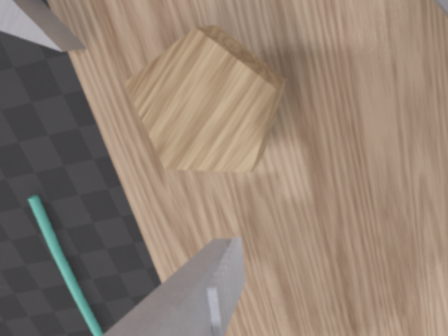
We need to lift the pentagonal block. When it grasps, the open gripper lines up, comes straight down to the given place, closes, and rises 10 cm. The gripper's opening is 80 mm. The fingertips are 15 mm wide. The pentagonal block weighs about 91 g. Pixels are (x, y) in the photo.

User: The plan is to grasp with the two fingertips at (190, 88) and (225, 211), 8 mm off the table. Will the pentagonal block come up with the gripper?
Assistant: No.
